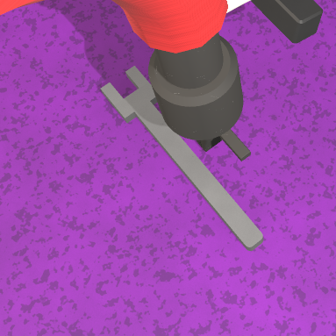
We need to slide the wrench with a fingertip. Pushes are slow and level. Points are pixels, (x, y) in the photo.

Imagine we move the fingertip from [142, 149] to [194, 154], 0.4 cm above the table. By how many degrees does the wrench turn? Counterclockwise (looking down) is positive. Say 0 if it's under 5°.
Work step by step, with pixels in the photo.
In the photo, it goes mostly right.
The center of mass is at [178, 150].
The push's line passes through the center of mass.
Pushing right, through the center of mass, slides it with almost no turn.
Answer: 0
